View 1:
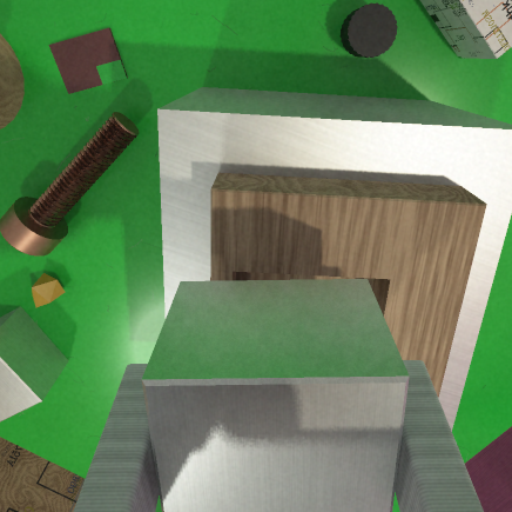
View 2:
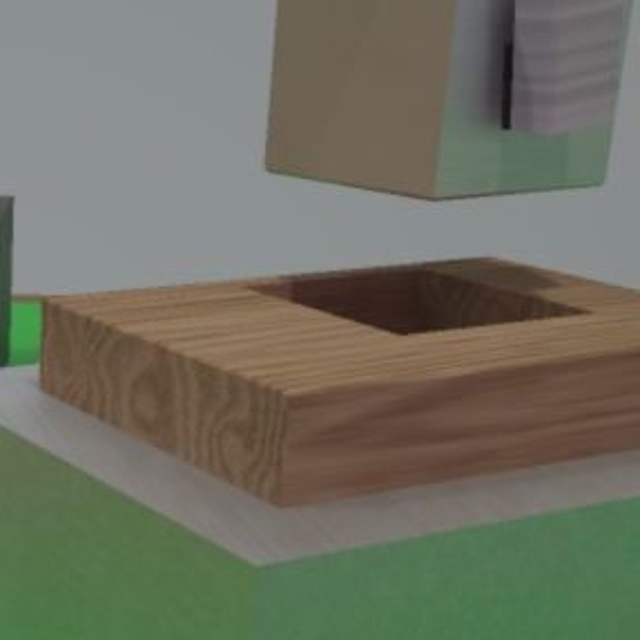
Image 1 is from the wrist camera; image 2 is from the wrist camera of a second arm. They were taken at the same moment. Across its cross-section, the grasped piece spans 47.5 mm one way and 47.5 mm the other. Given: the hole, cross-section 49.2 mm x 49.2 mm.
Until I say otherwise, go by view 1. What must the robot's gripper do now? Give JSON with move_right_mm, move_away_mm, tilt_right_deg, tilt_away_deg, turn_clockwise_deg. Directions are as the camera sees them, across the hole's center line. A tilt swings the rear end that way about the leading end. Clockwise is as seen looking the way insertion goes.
{"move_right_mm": 9.3, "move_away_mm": 12.1, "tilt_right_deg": 0, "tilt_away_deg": 0, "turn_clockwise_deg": 4}
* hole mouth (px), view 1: (305, 341)
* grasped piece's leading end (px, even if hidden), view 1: (274, 355)
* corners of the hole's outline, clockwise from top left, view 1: (232, 271), (390, 279), (368, 403), (229, 396)
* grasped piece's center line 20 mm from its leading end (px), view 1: (275, 409)
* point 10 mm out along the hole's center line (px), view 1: (307, 361)
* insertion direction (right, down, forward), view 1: [0.00, -0.37, 0.93]
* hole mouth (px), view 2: (412, 299)
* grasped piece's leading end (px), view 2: (429, 179)
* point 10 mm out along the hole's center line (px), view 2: (418, 249)
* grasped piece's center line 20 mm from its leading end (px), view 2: (441, 78)
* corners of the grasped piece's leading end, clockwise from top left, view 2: (268, 172), (426, 160), (598, 186), (433, 201)
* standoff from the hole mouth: 21.9 mm
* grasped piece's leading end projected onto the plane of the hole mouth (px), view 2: (416, 285)
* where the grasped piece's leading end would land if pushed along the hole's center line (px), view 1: (274, 312)
